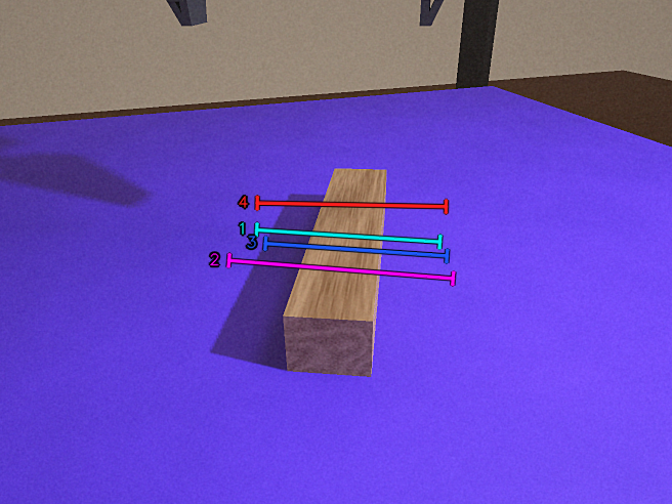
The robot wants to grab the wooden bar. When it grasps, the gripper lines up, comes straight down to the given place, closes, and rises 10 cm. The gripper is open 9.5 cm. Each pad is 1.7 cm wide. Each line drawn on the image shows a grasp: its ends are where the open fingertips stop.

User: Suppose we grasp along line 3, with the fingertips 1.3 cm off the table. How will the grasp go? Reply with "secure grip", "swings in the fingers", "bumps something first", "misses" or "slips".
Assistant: secure grip
